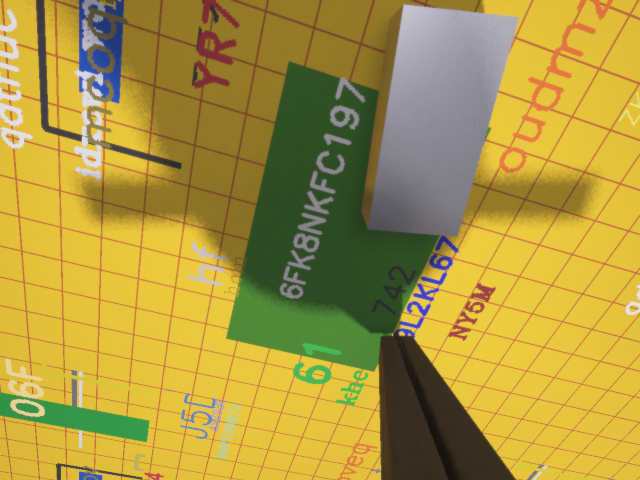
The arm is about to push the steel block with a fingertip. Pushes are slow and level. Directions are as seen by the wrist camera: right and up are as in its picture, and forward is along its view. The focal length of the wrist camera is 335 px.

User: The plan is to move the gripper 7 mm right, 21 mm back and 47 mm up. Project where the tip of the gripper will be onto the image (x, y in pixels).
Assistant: (440, 188)

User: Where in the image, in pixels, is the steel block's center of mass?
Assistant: (425, 132)

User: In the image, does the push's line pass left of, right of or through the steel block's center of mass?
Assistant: Right of it

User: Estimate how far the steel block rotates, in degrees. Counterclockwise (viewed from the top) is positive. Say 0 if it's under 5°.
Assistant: 10

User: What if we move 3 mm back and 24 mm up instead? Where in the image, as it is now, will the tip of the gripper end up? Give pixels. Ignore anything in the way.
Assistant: (396, 271)

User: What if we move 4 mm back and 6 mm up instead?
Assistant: (397, 330)

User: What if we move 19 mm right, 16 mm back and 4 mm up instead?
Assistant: (478, 348)

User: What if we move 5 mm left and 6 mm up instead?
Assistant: (379, 325)
